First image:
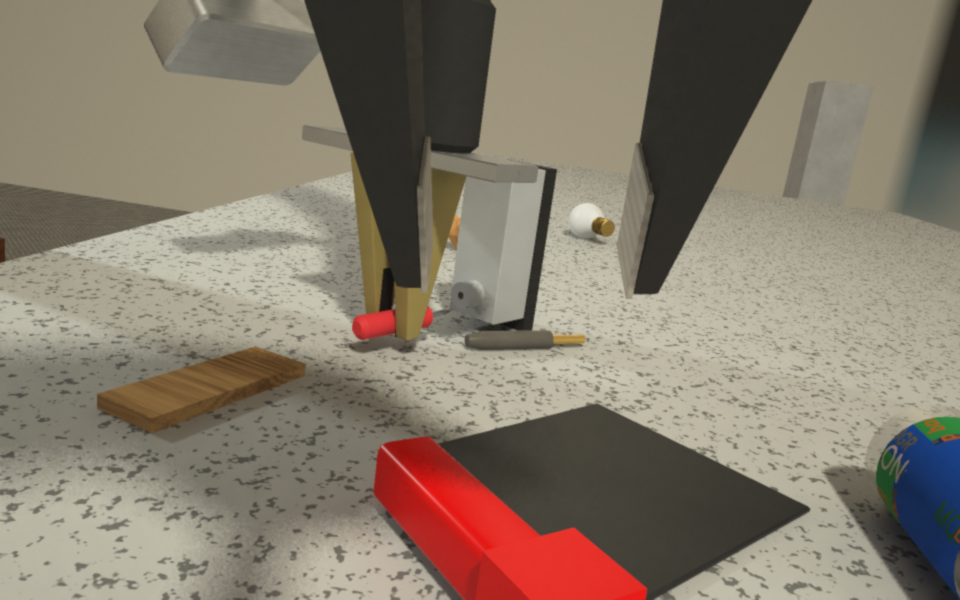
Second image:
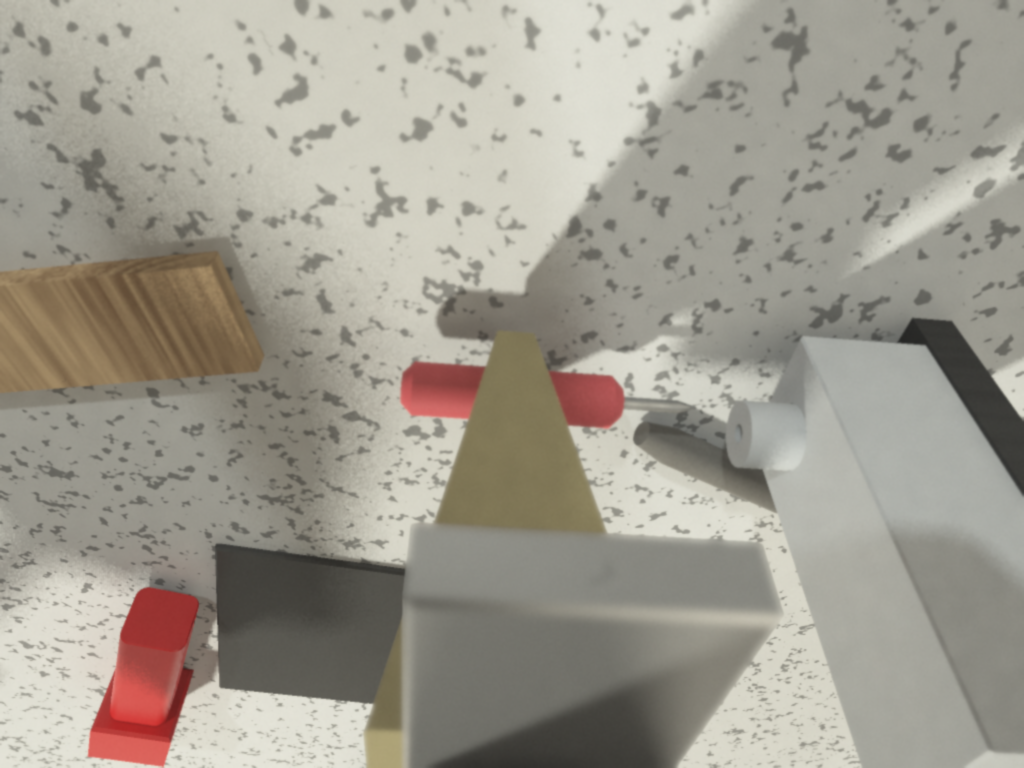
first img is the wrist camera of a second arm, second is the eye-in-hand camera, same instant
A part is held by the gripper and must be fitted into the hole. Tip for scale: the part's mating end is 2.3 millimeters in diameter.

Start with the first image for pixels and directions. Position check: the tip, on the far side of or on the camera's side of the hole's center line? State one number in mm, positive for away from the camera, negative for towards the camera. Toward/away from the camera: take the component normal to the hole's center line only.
2
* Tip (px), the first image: (450, 311)
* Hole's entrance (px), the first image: (460, 295)
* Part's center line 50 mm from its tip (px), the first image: (361, 327)
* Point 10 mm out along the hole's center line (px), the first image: (445, 298)
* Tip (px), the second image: (696, 407)
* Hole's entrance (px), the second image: (738, 433)
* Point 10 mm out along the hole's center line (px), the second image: (681, 429)
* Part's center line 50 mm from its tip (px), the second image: (415, 388)
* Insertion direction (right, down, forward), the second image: [1.00, 0.07, 0.07]
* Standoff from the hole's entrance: 6 mm
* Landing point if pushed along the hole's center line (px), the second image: (729, 410)
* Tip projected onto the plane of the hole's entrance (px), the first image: (459, 309)
